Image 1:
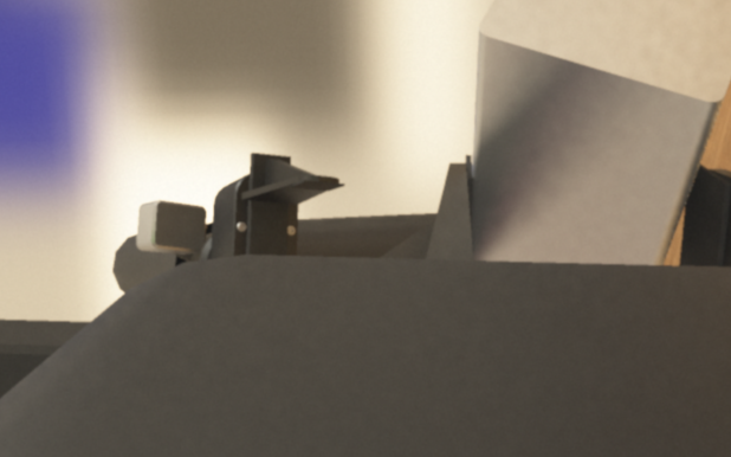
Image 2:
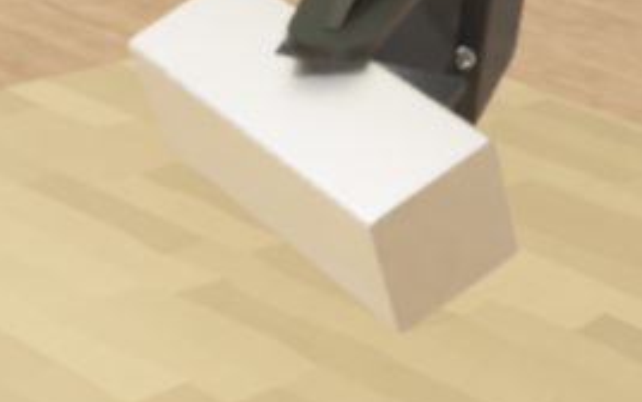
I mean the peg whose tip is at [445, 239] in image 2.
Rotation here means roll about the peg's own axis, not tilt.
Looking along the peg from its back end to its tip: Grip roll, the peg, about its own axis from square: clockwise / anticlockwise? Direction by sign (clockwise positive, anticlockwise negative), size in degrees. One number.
22

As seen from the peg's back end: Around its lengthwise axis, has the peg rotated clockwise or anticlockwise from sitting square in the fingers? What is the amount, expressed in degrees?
22° clockwise

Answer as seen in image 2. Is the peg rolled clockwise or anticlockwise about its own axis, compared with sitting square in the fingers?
Anticlockwise
